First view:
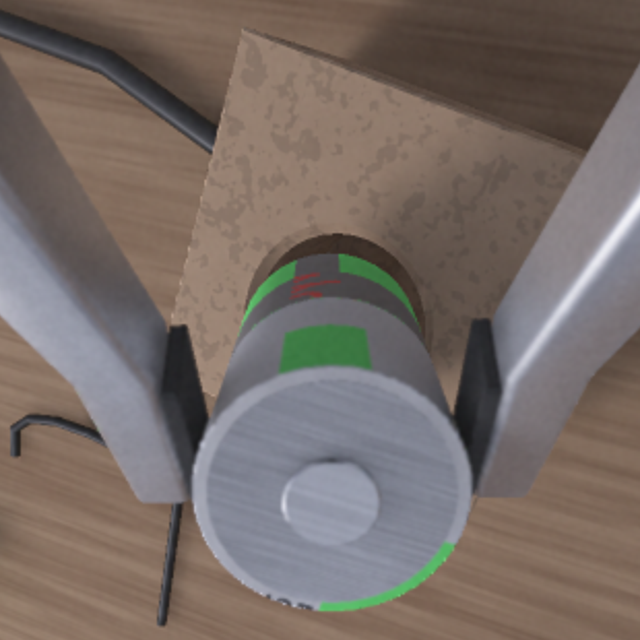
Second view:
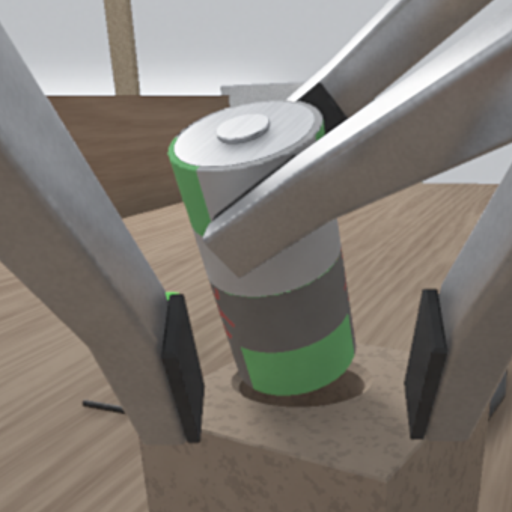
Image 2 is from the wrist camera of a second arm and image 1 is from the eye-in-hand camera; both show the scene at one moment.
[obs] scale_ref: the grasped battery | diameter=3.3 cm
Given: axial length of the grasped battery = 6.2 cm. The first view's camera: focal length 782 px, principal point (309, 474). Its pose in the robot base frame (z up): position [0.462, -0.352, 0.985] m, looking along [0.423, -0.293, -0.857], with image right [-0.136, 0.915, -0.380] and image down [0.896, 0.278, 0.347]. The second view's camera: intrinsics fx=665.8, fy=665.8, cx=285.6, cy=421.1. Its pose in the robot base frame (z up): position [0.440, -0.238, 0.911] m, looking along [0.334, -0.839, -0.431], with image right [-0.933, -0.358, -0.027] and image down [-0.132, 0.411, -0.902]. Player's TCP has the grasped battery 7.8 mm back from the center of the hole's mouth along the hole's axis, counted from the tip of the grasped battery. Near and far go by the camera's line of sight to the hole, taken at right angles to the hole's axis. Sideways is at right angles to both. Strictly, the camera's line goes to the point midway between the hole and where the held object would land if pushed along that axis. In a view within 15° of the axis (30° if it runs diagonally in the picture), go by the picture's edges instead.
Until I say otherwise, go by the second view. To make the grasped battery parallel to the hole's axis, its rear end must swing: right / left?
right

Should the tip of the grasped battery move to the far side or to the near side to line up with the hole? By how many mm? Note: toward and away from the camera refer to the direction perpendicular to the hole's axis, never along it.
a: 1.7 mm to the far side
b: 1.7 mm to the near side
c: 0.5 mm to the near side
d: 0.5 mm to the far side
a

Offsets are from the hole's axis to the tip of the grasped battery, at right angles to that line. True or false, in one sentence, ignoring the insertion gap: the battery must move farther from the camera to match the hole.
True, it must move farther from the camera.

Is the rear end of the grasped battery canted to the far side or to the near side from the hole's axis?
near side

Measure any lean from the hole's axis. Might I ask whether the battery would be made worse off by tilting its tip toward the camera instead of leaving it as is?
No

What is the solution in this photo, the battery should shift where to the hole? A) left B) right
B

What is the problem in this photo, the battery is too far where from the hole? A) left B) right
A

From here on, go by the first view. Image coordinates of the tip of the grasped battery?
(329, 342)

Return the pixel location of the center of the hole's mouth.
(334, 328)

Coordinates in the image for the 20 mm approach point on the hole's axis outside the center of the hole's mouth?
(294, 349)

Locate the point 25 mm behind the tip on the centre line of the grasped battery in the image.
(330, 390)

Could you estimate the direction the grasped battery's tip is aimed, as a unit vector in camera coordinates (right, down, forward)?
[0.02, -0.45, 0.89]

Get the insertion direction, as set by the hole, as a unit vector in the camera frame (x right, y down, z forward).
[0.38, -0.35, 0.86]

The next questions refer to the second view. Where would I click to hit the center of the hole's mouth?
(301, 378)

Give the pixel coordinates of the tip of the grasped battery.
(295, 354)

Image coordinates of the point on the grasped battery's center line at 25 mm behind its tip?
(277, 277)

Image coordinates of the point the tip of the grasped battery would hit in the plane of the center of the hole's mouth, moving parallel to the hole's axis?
(296, 380)

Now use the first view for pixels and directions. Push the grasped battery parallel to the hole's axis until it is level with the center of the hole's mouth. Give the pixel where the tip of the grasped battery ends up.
(343, 334)

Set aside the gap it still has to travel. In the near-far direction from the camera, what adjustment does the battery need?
Move it farther from the camera.

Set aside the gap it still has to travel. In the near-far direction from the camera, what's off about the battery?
It's too near the camera.
